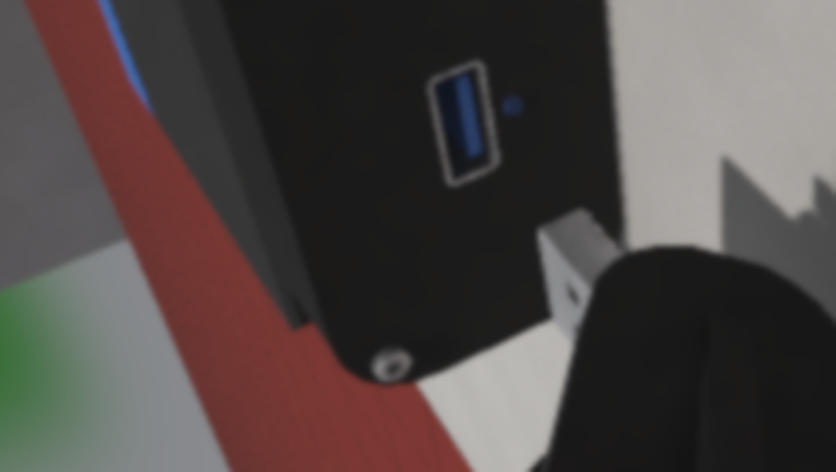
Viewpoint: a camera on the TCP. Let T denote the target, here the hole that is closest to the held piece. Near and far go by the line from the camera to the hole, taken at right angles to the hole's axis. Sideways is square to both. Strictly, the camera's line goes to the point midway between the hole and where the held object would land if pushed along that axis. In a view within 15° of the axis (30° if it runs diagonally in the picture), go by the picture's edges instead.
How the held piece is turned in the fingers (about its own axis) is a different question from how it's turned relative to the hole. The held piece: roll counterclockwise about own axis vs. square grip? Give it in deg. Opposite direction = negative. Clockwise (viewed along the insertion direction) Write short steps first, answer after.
Across its leading end, its midline runs from (544, 276) to (589, 255)
Square in the fingers, that would run from (545, 268) to (588, 262)
So it's rolled about 22° counterclockwise
Final answer: 22
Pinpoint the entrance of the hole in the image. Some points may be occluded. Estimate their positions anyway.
(464, 124)
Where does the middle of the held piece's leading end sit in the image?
(566, 265)
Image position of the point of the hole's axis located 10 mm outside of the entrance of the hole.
(513, 180)
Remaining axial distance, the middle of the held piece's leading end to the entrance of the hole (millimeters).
22.6 mm
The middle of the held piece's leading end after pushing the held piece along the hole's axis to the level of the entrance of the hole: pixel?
(450, 131)
